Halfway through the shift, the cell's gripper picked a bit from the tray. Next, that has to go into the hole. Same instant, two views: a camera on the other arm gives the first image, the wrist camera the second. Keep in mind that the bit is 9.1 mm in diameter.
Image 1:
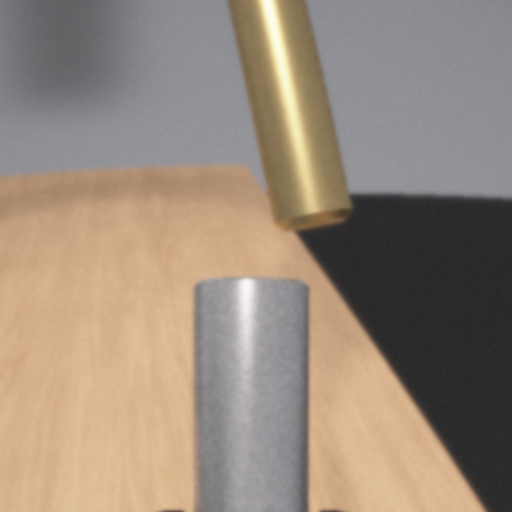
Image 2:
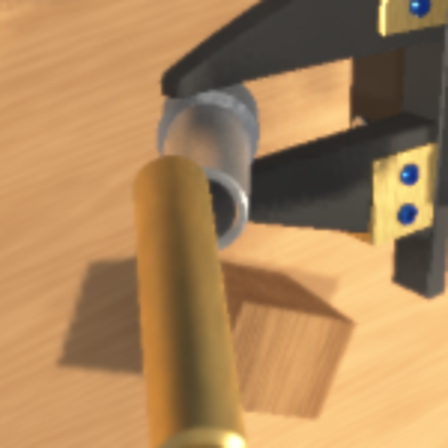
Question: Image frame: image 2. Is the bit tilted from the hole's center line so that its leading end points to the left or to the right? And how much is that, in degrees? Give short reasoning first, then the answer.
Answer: Leading end at (170, 182)
30 mm back along its center line: (186, 339)
If it were straight, that would be at (151, 292)
The difference has a component of 40.8 px to the right
At about 9.88 px/mm, that's 40.8 / 9.88 = 4.1 mm
Its rear end leans asin(4.1 / 30) = 8° that way, so its leading end points to the left
=> Left, 8°
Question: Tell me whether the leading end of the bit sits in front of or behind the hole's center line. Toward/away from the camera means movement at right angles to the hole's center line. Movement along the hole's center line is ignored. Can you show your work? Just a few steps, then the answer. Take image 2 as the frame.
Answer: Image 2: leading end at (170, 182), hole at (199, 212)
Image 1: leading end at (314, 224), hole at (250, 283)
Let g be the gap along the axis, d the offset away from image 2's camera, and s the offset to the right in image 2
s ≈ -4.2 mm
In image 2 it looks -3.4 mm out along the axis: 0.39 g + 0.92 d + 0.03 s = -3.4
In image 1 it looks 6.9 mm out along the axis: 0.99 g - 0.02 d + 0.12 s = 6.9
Solving: g = 7.3 mm, d = -6.7 mm
=> In front
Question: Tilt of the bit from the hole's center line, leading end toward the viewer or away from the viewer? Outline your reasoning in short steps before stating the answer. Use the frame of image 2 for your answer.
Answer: Leading end at (170, 182)
30 mm back along its center line: (186, 339)
If it were straight, that would be at (151, 292)
The difference has a component of 45.4 px away from the viewer
At about 8.61 px/mm, that's 45.4 / 8.61 = 5.3 mm
Its rear end leans asin(5.3 / 30) = 10° that way, so its leading end points toward the viewer
=> Toward
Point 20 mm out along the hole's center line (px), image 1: (251, 111)
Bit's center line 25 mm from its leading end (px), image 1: (271, 24)
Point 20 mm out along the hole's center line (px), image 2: (192, 279)
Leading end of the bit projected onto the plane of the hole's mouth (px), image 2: (173, 162)
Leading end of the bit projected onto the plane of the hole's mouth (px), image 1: (315, 287)
